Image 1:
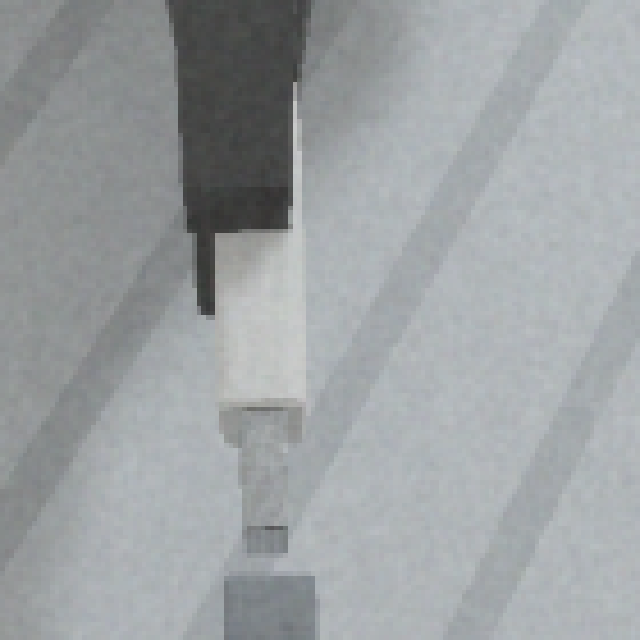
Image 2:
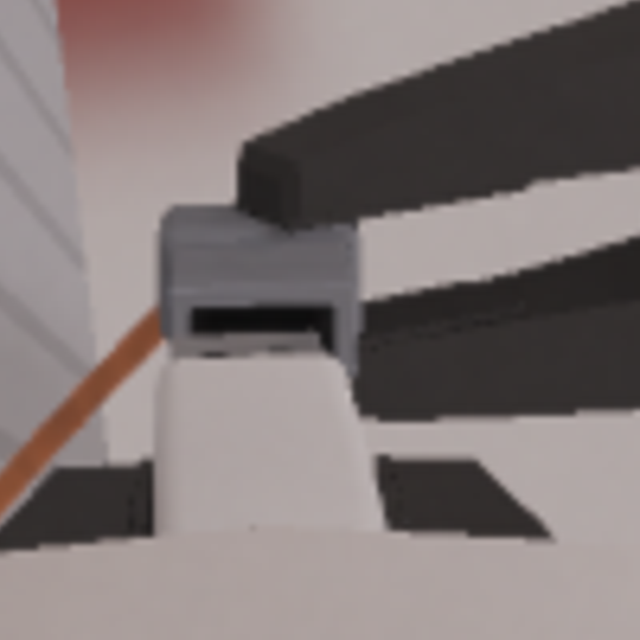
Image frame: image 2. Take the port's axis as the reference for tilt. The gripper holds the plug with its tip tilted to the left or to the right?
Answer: The tip is tilted to the left.
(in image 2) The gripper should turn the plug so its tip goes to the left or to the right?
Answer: So the tip goes to the right.
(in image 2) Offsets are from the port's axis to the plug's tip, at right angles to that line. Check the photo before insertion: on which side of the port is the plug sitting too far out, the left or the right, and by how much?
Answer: The left, 2 mm
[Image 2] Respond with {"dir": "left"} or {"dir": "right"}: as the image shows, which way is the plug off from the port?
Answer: {"dir": "left"}
